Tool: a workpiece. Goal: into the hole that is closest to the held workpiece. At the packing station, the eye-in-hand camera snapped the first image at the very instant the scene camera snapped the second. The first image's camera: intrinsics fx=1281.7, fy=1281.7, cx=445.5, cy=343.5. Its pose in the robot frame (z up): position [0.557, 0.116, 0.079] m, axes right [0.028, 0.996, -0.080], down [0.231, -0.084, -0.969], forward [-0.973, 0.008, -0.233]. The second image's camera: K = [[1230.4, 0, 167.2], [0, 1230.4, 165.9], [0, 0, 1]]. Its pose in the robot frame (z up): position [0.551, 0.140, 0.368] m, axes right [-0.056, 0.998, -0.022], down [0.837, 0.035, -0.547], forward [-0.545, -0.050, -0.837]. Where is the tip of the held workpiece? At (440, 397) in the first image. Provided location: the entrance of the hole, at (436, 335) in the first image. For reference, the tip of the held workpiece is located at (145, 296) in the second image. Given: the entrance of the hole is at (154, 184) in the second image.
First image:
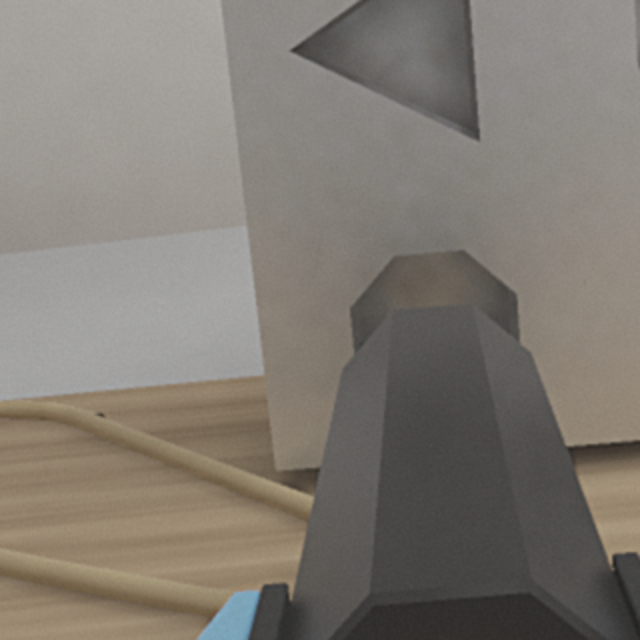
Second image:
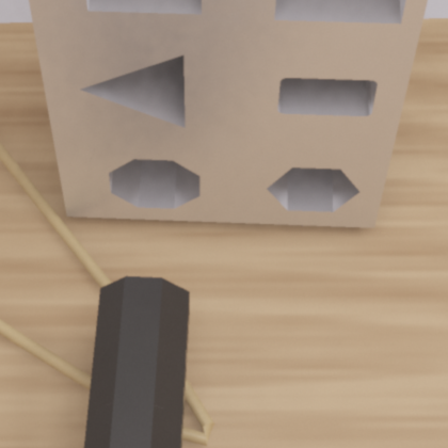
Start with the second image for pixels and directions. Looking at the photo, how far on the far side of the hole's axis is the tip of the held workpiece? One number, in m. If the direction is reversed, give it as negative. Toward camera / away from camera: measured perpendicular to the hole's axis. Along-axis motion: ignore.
-0.0002
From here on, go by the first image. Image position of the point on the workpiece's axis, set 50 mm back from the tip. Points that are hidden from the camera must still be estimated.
(448, 522)
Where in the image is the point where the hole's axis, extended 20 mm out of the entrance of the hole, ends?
(438, 363)
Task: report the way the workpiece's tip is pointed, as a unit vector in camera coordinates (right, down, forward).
[-0.02, -0.23, 0.97]
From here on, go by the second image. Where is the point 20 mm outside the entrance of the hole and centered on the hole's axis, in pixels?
(150, 237)
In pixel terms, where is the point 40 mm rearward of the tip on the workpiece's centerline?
(136, 419)
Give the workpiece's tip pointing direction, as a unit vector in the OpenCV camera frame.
[0.06, -0.84, 0.55]
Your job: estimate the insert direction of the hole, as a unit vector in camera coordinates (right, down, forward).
[0.06, -0.84, 0.55]
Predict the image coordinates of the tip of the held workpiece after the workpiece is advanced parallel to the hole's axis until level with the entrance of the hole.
(153, 184)
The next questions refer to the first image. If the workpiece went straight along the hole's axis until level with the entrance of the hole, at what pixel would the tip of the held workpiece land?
(434, 334)
